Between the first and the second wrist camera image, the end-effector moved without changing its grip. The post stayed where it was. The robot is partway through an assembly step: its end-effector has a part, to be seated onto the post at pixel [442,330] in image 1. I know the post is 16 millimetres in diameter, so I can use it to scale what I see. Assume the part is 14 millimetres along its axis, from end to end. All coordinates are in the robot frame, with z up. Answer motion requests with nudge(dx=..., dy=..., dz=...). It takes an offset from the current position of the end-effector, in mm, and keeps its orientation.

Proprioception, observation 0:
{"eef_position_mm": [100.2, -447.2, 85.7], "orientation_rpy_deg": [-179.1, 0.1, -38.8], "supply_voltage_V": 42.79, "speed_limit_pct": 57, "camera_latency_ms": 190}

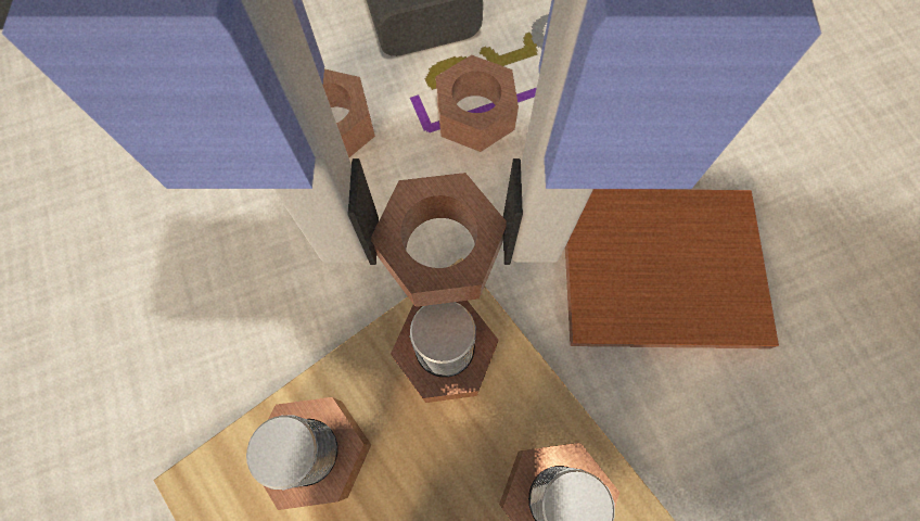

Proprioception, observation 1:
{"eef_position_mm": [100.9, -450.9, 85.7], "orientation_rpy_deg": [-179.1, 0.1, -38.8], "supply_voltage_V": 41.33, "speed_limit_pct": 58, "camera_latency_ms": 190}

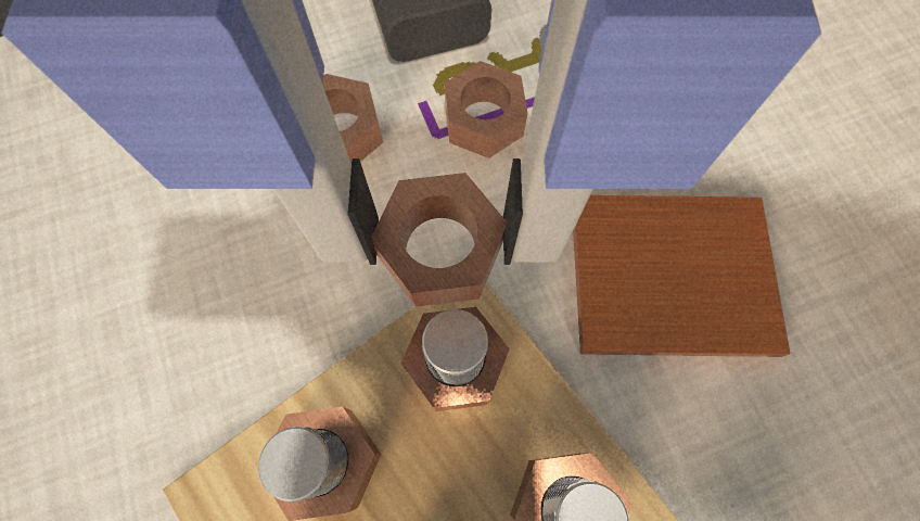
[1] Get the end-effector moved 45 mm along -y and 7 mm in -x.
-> nudge(dx=-7.0, dy=-45.0, dz=0.0)
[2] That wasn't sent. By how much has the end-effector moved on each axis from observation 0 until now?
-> [0.7, -3.7, 0.0]
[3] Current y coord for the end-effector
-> -450.9
